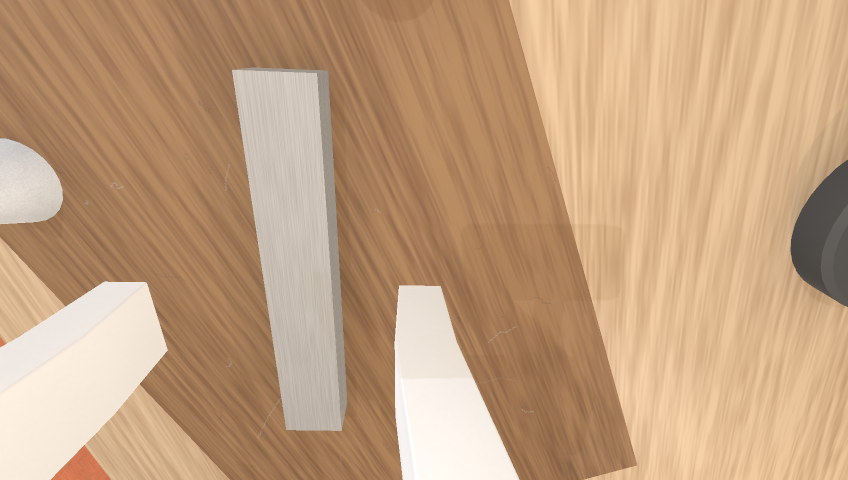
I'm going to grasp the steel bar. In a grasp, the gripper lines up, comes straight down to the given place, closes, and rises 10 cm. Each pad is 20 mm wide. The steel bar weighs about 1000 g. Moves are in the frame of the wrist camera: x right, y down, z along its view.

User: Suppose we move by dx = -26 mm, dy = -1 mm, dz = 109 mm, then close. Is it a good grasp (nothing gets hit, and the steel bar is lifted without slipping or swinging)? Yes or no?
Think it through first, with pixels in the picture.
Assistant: Open fingertips: [245, 275] and [360, 276]
Their height above the table: 7 mm
Way in: clear.
The fingers overlap it by 14 mm from their tips.
Width at the pads: 31 mm
Once gripped, the pads press on it head-on.
Weight: about 1000 g
Center of mass: [304, 277], 2 mm horizontally from the middle of where it's gripped
The pads can hold that.
Answer: Yes

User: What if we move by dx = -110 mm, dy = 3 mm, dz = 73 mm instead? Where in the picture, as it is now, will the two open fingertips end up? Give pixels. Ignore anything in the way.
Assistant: [9, 291] and [149, 292]

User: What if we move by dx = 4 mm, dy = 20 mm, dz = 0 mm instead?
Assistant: [175, 400] and [416, 402]
